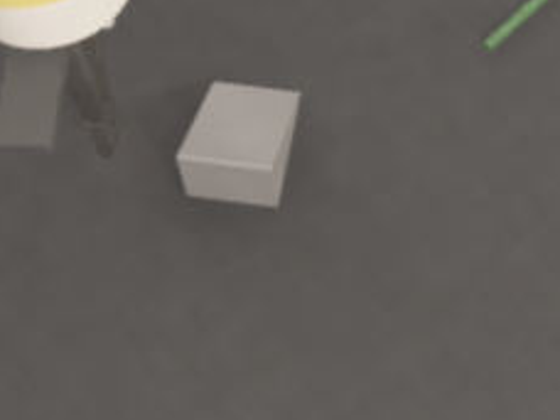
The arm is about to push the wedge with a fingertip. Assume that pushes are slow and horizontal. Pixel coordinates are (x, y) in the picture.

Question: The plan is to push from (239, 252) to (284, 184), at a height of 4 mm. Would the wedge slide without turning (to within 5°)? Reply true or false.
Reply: false
